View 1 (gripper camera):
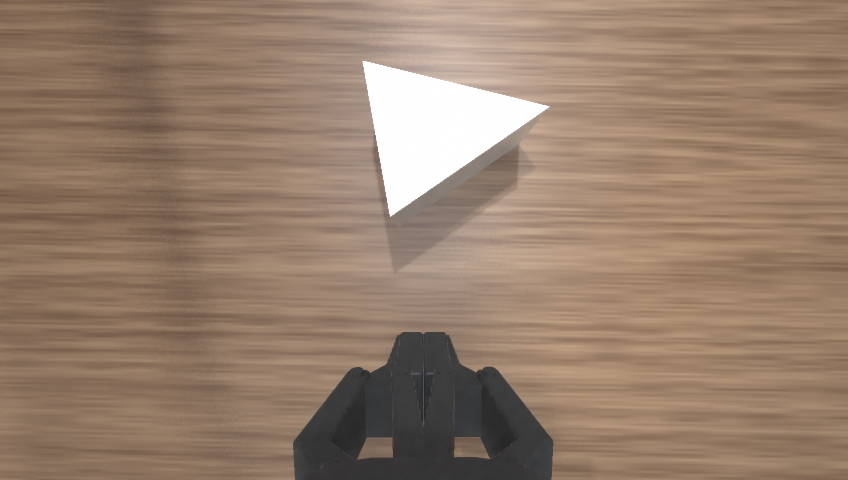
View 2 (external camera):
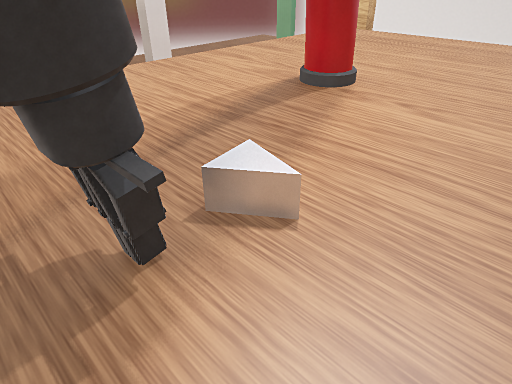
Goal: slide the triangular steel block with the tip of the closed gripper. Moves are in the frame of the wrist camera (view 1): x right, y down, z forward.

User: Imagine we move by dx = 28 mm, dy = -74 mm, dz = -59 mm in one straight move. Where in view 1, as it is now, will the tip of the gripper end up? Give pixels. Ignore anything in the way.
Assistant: (530, 148)

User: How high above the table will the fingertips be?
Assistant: 69 mm

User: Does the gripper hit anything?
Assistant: No
